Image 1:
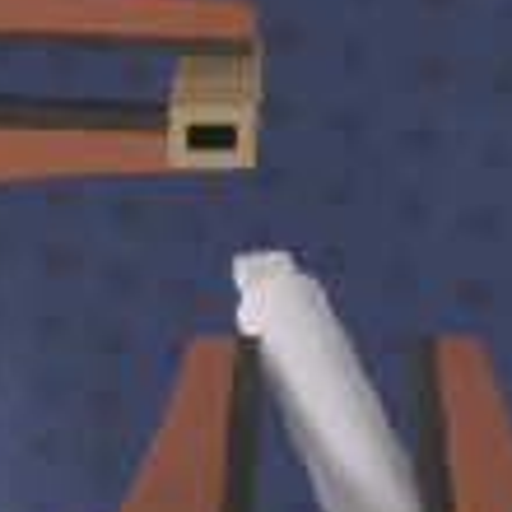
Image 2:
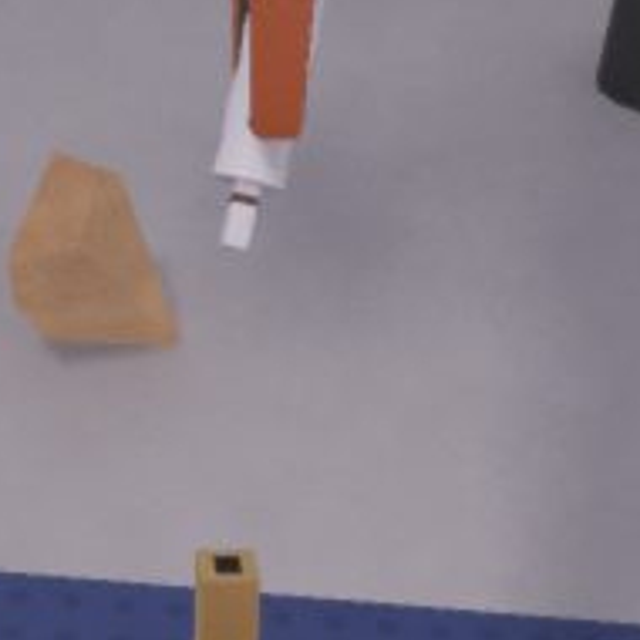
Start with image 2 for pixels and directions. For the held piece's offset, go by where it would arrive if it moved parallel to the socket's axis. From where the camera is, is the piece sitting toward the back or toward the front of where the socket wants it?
back
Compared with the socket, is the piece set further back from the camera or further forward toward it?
Further back
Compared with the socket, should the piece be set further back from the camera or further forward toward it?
Further forward
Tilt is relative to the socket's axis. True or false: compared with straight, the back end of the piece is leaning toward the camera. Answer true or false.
false
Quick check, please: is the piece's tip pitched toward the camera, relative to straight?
Yes
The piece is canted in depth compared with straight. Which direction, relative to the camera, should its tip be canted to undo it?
Away from the camera
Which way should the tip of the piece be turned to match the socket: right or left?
Right
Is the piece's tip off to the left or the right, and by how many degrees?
The left, 11°
